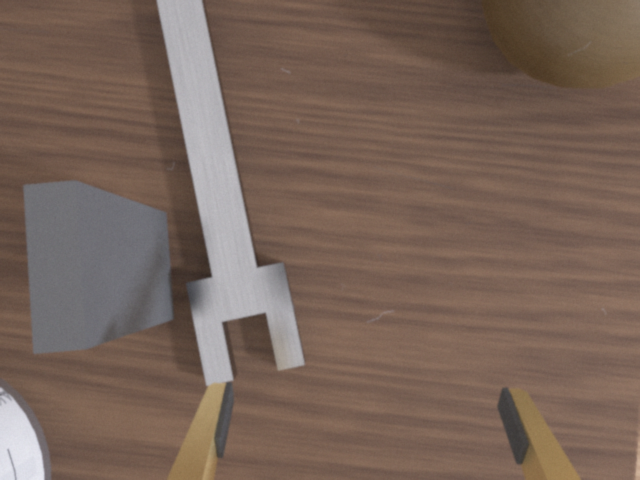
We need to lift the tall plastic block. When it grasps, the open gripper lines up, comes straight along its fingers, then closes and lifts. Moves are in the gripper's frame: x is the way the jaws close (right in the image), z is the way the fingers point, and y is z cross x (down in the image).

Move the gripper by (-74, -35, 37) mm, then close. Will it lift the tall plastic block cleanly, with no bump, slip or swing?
Yes.
